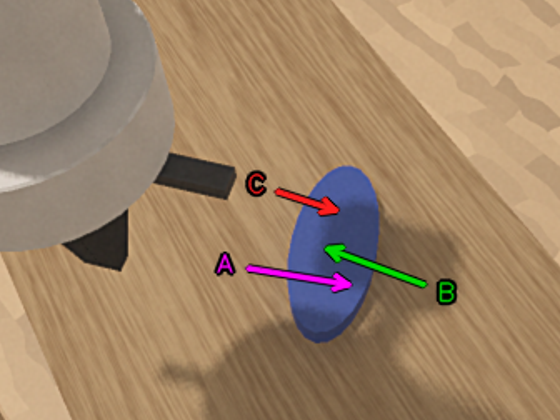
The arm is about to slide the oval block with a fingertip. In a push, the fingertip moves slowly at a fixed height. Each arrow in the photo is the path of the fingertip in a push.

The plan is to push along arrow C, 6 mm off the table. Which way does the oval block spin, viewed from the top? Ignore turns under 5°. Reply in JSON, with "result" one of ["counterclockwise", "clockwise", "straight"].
{"result": "clockwise"}
